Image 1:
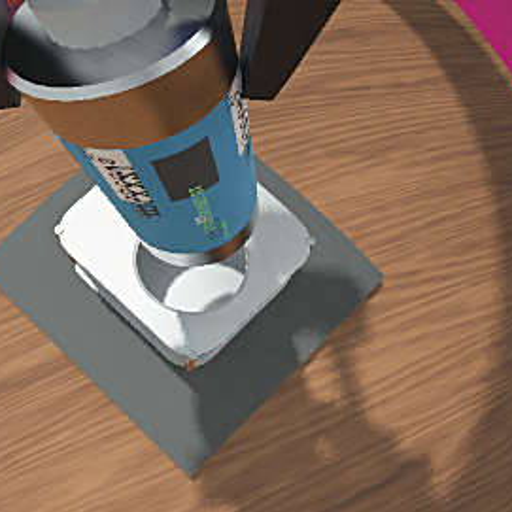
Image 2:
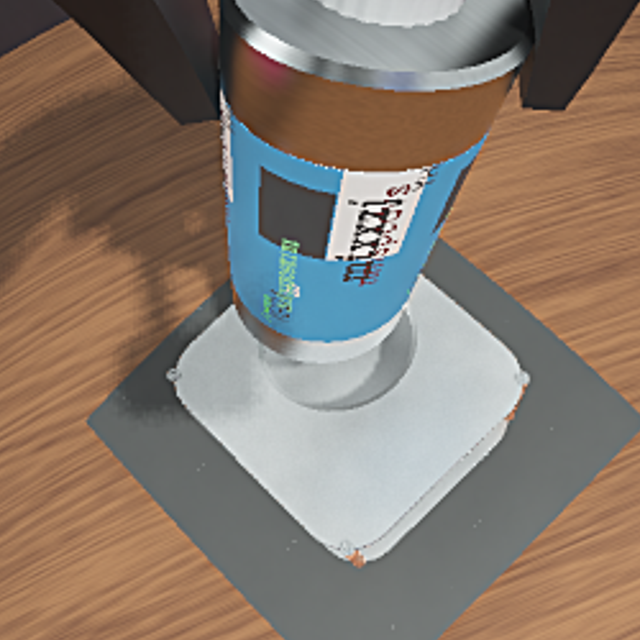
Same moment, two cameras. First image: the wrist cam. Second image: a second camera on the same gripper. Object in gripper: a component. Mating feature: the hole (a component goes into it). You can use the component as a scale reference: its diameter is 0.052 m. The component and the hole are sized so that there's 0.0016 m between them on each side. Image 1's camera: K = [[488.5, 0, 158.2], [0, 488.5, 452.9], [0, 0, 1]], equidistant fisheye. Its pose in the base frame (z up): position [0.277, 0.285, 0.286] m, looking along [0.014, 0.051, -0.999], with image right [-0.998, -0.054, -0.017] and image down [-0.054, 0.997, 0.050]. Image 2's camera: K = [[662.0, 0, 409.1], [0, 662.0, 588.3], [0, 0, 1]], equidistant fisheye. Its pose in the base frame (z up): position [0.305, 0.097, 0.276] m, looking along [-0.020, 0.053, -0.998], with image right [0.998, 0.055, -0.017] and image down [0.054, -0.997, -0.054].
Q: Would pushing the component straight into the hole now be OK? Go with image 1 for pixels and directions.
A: Not yet. Tilt the component's tail end 13° right, pivoting on its bottom. Shift the component 5 mm toward the camera. Then slide it straight in.
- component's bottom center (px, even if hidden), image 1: [195, 210]
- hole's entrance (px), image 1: [191, 258]
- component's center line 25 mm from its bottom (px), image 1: [184, 182]
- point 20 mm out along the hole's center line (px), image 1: [193, 243]
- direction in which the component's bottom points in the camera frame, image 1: [0.24, -0.04, 0.97]
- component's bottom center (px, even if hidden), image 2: [319, 287]
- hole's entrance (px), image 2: [336, 336]
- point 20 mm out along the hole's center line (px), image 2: [329, 312]
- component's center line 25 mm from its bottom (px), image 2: [327, 244]
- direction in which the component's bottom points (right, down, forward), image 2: [-0.21, 0.05, 0.98]
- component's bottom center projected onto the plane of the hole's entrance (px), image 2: [337, 347]
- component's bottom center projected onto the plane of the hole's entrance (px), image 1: [190, 249]
